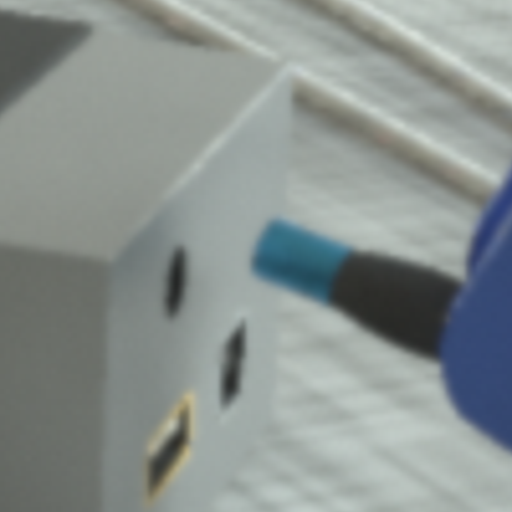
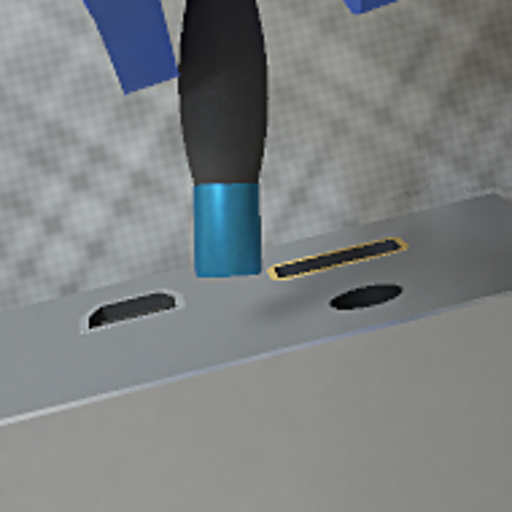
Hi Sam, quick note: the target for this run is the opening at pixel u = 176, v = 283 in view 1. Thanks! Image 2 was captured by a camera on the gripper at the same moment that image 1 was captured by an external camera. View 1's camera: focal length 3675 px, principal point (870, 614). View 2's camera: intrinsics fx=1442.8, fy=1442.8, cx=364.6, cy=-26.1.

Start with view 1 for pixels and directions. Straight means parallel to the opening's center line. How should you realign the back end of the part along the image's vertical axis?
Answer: Tilt it up

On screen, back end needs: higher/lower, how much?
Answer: Higher, 13°

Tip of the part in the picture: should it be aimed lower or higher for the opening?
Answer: lower

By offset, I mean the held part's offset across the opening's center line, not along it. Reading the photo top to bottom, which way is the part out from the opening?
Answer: Toward the top

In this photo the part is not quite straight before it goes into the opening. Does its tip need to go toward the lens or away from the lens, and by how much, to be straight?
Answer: Toward the lens, 7°

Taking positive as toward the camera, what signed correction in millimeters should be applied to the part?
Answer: +10.8 mm

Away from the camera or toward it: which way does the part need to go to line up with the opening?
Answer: toward

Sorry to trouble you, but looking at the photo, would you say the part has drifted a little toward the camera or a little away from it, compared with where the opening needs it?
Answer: away
